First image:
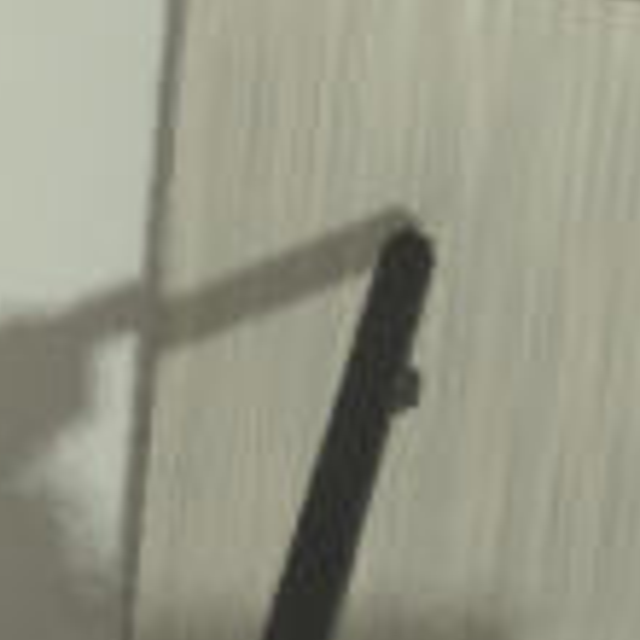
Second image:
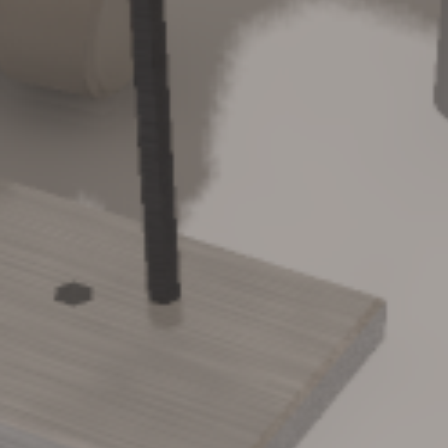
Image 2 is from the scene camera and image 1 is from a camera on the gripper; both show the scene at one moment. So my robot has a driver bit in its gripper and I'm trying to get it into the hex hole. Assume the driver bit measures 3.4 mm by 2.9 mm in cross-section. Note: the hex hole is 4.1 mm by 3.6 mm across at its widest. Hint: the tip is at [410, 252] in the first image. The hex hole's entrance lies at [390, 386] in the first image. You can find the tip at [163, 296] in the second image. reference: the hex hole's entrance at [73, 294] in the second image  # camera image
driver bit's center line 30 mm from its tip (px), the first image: [330, 525]
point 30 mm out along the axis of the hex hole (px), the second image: [68, 28]
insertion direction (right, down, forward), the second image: [-0.03, 0.85, 0.53]
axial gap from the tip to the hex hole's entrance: 3.7 mm
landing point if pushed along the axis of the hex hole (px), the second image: [163, 327]
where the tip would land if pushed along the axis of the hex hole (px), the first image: [417, 227]
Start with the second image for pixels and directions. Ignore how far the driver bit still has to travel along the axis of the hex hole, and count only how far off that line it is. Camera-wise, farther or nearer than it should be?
Nearer
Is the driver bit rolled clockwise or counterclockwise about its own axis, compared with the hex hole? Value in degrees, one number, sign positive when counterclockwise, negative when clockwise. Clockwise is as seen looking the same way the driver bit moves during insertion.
7
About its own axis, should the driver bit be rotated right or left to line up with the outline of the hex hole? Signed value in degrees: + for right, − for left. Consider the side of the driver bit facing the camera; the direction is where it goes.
-7
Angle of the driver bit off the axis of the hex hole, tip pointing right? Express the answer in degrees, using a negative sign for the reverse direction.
3
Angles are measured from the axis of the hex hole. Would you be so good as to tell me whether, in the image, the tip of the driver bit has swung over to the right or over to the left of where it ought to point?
It has swung 3° over to the right.
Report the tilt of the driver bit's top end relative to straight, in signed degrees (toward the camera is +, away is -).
-2°
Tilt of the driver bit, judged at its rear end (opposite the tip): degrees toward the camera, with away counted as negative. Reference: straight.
-2°
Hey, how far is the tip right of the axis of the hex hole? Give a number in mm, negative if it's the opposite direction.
8.6
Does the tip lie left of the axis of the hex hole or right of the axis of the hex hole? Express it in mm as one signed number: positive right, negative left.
8.6
